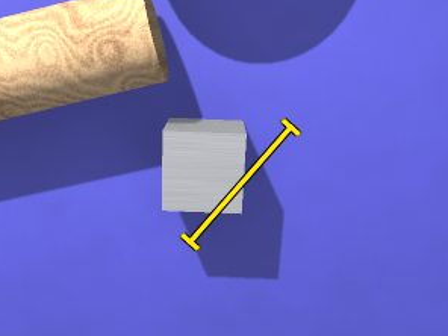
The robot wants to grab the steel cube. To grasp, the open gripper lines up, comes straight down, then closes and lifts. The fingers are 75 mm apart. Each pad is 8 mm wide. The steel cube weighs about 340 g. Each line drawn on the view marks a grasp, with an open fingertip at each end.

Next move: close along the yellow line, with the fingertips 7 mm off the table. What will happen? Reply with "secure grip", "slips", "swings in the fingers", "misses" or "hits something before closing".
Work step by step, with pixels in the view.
Open fingertips: (190, 241) and (290, 127)
Way in: clear.
The fingers overlap it by 28 mm from their tips.
They meet a corner or a slope.
That's too steep for friction to hold.
Answer: slips
